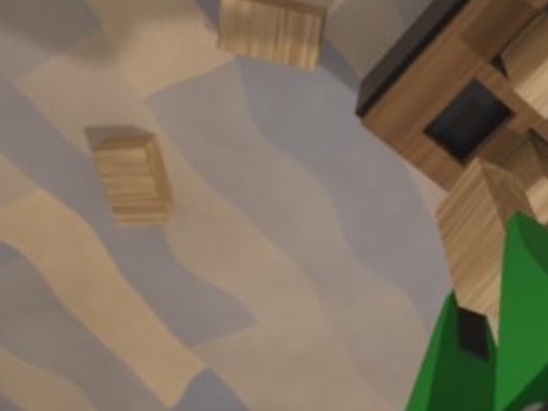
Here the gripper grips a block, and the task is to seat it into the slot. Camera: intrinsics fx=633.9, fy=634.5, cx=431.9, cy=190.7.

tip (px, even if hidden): (475, 192)
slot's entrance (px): (469, 123)
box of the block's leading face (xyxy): [437, 157, 514, 225]
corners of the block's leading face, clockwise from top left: (476, 157), (514, 175), (474, 225), (437, 209)
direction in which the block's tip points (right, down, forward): [-0.15, -0.59, 0.79]
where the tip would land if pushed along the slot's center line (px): (462, 117)
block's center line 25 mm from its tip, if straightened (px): (485, 252)
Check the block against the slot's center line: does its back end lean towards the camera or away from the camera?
away
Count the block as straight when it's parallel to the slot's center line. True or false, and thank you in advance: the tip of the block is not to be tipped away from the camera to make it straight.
False
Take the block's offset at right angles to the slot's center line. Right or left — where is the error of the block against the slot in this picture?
Left
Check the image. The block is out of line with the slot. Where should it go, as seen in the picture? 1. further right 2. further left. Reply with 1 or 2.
1
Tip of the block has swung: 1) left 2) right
1
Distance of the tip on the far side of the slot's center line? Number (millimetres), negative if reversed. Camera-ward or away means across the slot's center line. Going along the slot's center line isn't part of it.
-2.2
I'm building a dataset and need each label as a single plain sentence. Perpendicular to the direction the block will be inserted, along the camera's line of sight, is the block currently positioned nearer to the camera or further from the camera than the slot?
It is positioned nearer to the camera.
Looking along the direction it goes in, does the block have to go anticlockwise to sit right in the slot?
No
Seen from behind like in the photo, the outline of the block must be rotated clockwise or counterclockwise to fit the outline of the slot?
clockwise
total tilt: 10°
